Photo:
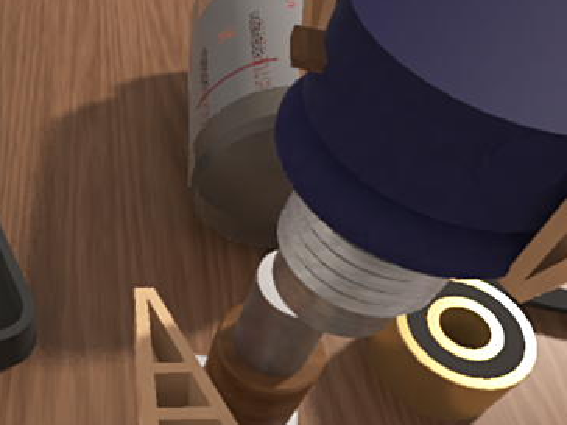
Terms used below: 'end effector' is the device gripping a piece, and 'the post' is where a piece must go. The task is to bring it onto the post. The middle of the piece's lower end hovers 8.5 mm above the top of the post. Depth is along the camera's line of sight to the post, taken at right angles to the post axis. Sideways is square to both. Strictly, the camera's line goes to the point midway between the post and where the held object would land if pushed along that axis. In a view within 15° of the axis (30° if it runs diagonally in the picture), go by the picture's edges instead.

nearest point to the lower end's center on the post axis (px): [318, 247]

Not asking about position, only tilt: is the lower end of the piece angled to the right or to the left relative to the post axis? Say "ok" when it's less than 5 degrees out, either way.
ok

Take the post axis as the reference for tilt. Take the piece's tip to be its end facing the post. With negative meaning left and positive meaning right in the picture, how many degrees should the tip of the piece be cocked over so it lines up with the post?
3°
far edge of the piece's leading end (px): [354, 244]
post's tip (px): [301, 281]
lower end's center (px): [334, 284]

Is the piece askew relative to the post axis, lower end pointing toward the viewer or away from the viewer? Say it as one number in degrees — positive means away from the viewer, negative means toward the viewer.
-2

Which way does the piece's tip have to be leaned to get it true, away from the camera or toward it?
Away

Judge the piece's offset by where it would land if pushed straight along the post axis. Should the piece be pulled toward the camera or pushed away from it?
pushed

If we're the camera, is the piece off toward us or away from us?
toward us
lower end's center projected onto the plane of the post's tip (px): [315, 316]
